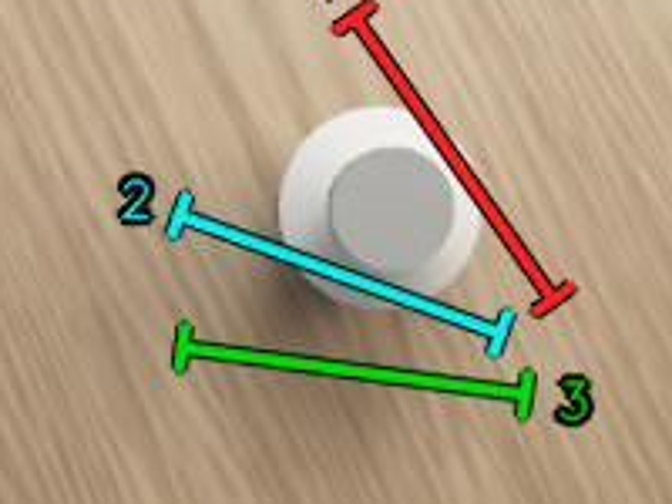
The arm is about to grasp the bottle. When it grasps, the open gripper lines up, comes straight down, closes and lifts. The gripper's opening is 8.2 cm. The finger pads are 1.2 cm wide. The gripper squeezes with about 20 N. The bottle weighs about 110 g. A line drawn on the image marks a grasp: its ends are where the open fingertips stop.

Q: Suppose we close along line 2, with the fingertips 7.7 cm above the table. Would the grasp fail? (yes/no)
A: yes
